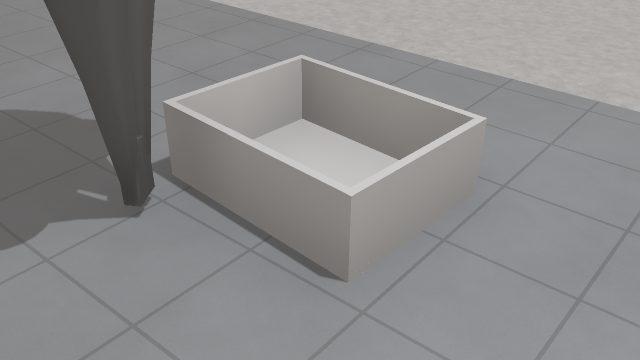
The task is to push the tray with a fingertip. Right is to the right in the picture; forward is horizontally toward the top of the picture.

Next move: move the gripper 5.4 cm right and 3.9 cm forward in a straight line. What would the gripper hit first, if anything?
The tray
